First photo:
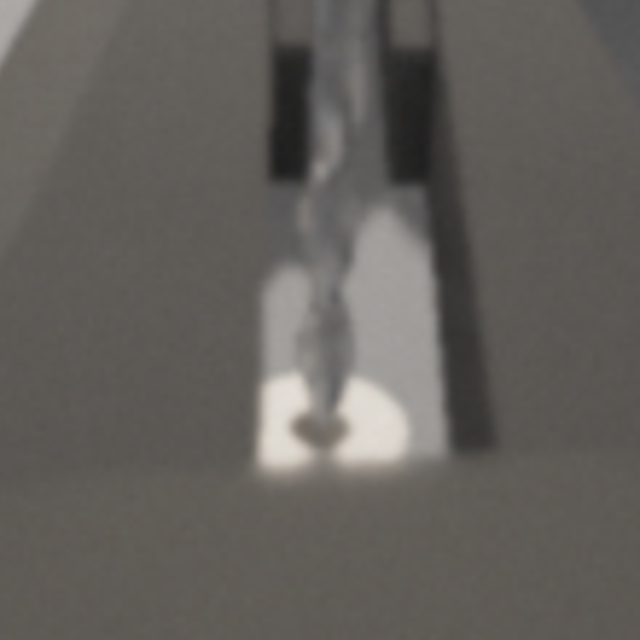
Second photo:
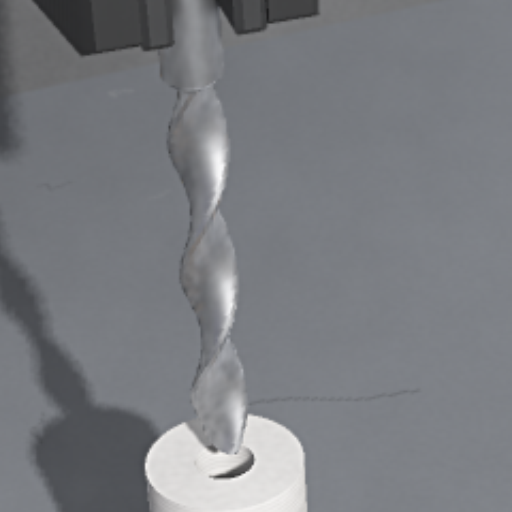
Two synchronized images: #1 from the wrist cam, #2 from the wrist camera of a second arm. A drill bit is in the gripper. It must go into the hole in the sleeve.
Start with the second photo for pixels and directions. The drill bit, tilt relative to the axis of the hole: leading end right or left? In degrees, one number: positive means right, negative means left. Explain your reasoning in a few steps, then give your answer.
Leading end at [222, 439]
30 mm back along its center line: [191, 67]
If it were straight, that would be at [191, 67]
The difference has a component of 0.0 px right
At about 15.53 px/mm, that's 0.0 / 15.53 = 0.0 mm
Its rear end leans asin(0.0 / 30) = 0° that way
Answer: 0
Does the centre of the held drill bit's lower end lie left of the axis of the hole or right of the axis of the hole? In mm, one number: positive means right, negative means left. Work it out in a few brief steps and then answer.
Leading end at [222, 439], hole at [224, 460]
Gap along the axis ≈ 1.9 mm
Pushed straight in, it lands at [224, 460]
Its miss has a component of 0.0 px left
Scale that way ≈ 13.78 px/mm
Offset = 0.0 / 13.78 = 0.0 mm
Answer: 0.0
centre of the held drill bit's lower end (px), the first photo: [321, 405]
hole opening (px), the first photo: [320, 427]
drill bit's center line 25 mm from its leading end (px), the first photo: [333, 83]
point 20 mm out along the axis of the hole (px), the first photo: [330, 177]
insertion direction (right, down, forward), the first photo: [-0.03, 0.89, 0.45]
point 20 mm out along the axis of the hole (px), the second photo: [204, 225]
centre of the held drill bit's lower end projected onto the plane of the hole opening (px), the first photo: [320, 427]
